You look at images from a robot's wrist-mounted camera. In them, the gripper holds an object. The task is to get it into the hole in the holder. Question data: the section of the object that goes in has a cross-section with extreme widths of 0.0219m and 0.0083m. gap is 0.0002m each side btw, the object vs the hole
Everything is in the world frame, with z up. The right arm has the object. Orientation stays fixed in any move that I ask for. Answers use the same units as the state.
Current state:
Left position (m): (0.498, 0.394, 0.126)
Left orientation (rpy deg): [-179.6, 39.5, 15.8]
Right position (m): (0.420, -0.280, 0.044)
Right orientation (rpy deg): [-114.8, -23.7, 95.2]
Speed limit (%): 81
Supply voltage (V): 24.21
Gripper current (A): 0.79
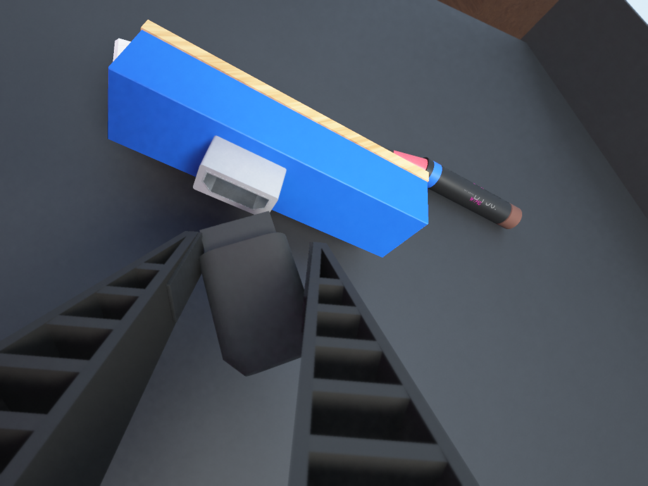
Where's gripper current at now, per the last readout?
0.79 A
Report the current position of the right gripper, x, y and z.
(0.420, -0.280, 0.044)
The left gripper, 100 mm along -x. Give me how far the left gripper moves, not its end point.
(-0.100, 0.000, 0.000)
